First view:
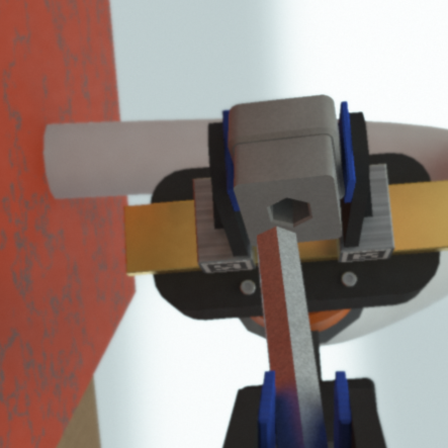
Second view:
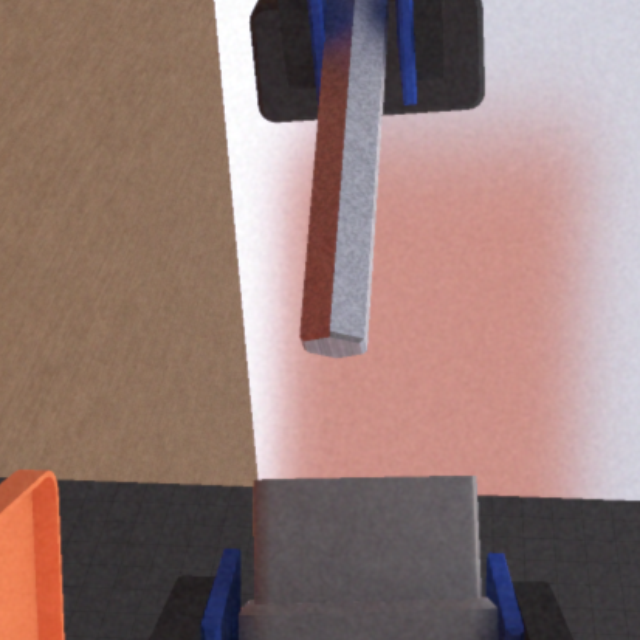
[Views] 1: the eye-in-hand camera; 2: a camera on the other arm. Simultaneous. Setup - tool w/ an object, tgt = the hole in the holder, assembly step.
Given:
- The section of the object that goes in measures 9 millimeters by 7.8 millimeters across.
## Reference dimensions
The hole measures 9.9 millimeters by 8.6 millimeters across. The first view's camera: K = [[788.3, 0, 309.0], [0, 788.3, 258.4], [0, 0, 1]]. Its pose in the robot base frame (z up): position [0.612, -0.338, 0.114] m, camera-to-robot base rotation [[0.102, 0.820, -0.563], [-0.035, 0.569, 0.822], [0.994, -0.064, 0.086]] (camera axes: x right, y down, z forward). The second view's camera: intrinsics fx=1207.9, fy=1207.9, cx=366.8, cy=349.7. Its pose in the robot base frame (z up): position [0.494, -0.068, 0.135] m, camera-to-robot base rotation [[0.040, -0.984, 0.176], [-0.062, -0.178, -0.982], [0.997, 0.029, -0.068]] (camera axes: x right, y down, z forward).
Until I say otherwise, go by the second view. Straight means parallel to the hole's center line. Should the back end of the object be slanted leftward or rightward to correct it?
It should be slanted leftward.

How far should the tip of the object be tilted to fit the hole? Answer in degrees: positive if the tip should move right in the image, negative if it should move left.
+5°

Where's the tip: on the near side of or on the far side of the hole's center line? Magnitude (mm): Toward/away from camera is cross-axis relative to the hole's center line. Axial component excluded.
13.7 mm to the far side

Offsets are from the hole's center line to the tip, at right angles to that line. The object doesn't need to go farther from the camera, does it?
No, it doesn't.

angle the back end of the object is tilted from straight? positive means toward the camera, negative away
-9°

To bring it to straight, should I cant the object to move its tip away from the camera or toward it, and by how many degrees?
Tip away from the camera, 9°

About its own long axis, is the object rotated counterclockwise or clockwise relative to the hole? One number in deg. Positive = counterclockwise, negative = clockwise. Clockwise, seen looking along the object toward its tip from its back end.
-10

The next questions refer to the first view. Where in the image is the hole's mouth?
(290, 212)

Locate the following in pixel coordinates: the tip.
(276, 240)

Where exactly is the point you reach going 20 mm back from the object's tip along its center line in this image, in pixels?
(285, 317)

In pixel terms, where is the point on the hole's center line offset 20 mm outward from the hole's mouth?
(292, 287)

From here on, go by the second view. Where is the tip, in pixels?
(333, 348)

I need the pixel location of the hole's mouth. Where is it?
(357, 485)

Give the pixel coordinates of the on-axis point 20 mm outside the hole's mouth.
(353, 302)

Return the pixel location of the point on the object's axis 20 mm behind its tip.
(344, 197)

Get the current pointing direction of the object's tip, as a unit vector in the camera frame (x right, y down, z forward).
[-0.06, 0.94, -0.33]

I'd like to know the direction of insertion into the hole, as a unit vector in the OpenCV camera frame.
[0.02, 0.98, -0.18]

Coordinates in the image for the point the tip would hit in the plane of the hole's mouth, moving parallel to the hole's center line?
(336, 494)

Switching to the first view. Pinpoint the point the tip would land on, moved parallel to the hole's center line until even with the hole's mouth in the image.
(274, 173)
